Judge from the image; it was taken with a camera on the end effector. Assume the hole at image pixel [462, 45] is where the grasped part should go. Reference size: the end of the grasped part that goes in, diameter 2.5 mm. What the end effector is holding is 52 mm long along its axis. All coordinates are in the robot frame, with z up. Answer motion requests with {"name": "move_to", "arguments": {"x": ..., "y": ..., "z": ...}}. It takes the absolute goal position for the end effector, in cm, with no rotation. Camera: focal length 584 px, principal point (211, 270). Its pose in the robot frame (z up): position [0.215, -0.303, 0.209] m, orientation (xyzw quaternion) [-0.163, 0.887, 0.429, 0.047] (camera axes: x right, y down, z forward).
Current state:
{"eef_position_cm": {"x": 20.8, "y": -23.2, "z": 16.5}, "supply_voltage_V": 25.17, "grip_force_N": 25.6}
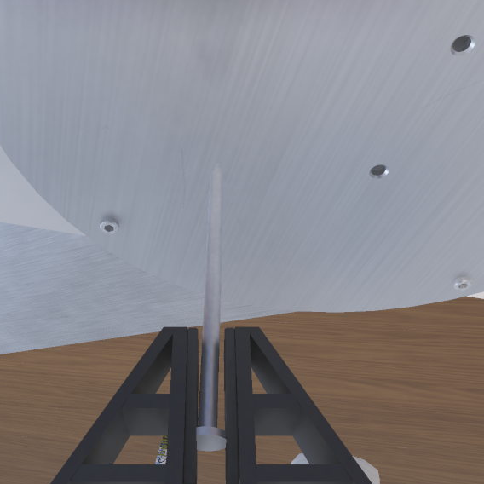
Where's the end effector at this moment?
{"x": 20.8, "y": -23.2, "z": 16.5}

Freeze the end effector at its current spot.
{"name": "move_to", "arguments": {"x": 20.8, "y": -23.2, "z": 16.5}}
